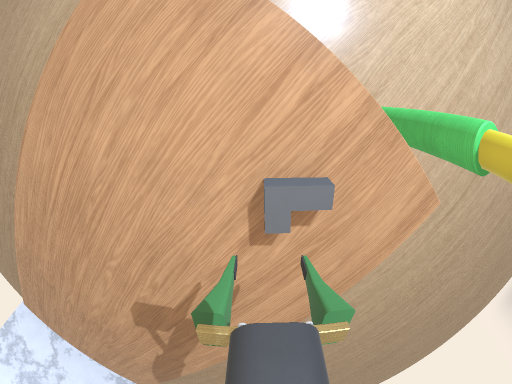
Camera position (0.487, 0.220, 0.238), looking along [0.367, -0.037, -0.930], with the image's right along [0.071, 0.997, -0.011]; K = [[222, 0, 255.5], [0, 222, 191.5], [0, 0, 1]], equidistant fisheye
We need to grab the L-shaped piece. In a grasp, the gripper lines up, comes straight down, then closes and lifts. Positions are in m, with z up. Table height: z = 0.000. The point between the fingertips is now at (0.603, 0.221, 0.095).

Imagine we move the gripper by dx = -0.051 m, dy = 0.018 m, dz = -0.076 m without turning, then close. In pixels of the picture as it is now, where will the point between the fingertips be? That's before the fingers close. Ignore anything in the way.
(281, 171)

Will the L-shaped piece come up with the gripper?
No.

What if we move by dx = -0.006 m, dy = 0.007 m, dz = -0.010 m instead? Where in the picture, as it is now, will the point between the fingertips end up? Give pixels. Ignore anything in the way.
(277, 246)

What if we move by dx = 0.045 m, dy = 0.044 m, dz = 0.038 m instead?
(326, 323)

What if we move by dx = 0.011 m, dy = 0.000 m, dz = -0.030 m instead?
(268, 248)

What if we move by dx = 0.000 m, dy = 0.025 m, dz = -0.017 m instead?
(296, 245)

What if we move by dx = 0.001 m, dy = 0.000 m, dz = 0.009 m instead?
(269, 267)

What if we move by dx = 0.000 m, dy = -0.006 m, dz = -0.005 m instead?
(261, 256)

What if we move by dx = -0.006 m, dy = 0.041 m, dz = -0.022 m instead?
(314, 235)

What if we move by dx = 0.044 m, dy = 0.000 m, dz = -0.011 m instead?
(270, 287)
